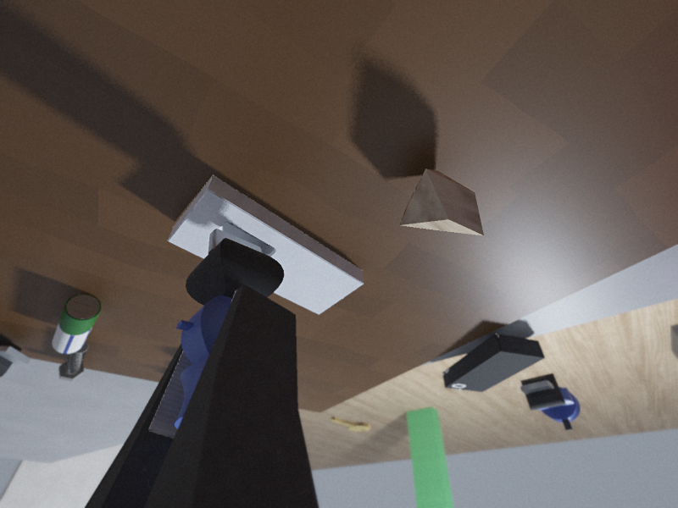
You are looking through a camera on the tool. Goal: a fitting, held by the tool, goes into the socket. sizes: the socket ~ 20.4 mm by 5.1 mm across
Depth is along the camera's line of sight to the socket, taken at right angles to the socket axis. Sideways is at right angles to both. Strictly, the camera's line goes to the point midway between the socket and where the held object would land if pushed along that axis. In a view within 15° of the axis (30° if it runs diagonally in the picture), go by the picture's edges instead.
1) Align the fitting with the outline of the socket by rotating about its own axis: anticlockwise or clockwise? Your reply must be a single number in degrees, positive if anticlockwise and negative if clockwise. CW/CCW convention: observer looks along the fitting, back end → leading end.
1
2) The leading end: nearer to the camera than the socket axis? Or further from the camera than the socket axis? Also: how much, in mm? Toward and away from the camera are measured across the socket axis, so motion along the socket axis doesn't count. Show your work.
Leading end at (237, 241), socket at (248, 240)
Gap along the axis ≈ 3.0 mm
Pushed straight in, it lands at (238, 235)
Its miss has a component of 2.8 px nearer to the camera
Scale that way ≈ 2.01 px/mm
Offset = 2.8 / 2.01 = 1.4 mm
=> 1.4 mm nearer
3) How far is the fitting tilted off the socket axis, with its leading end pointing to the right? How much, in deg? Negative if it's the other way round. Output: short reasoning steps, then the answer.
Leading end at (237, 241)
10 mm back along its center line: (236, 263)
If it were straight, that would be at (232, 261)
The difference has a component of 4.7 px to the right
At about 3.15 px/mm, that's 4.7 / 3.15 = 1.5 mm
Its back end leans asin(1.5 / 10) = 9° that way, so its leading end points to the left
=> -9
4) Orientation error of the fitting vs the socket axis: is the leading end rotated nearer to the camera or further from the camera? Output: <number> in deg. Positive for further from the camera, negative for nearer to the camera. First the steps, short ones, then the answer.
If it were straight, the fitting would be seen about 44° from end-on
It's seen about 48° from end-on
Its back end leans 48 - 44 = 4° further from the camera, so its leading end points nearer to the camera
=> -4
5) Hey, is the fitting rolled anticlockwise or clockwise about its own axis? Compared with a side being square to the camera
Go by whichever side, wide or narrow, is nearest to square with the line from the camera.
clockwise
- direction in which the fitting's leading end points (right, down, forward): [-0.18, -0.78, 0.60]
